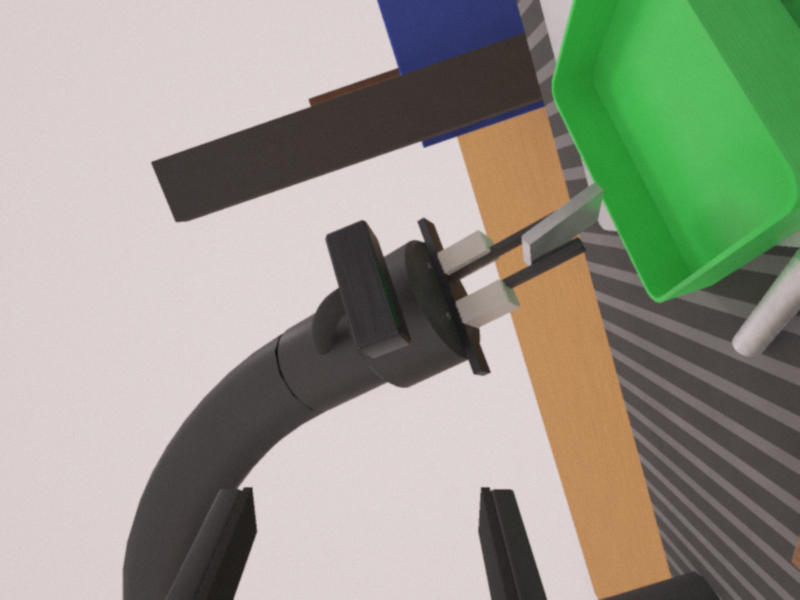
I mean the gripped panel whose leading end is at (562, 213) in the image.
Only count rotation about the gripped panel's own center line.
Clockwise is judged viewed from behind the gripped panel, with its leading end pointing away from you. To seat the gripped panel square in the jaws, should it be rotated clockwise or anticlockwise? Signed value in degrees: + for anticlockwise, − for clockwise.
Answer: 16.2

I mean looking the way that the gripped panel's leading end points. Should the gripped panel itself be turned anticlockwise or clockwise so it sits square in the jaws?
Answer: Anticlockwise

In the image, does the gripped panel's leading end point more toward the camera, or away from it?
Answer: Toward
